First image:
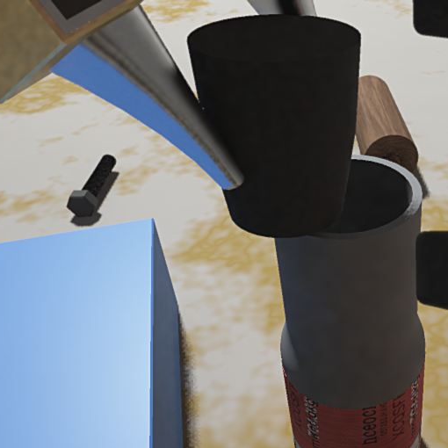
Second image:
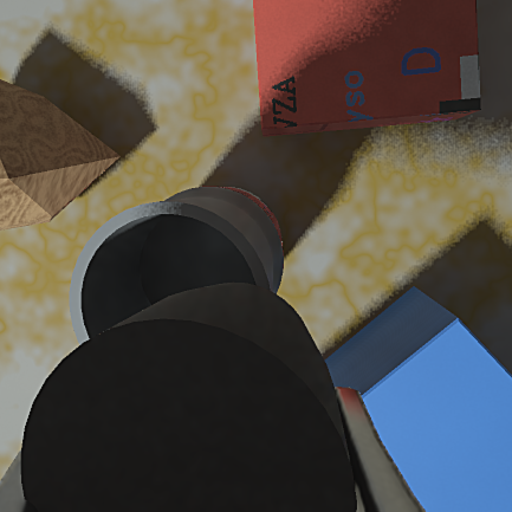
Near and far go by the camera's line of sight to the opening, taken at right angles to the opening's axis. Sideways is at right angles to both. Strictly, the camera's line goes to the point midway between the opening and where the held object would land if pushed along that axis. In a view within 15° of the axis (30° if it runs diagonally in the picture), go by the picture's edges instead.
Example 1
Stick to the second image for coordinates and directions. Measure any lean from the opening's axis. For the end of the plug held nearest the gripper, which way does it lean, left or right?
left
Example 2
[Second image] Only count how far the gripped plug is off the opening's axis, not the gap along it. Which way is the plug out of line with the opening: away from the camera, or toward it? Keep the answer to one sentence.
It is out of line away from the camera.
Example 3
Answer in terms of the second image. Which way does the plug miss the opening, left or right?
right
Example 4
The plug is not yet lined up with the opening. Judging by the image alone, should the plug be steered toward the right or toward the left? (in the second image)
Toward the left
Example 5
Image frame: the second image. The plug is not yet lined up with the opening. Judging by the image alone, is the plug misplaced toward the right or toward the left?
Toward the right
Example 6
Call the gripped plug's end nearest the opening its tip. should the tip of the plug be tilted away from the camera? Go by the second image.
yes
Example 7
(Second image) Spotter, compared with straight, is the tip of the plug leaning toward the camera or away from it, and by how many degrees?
Toward the camera, 2°
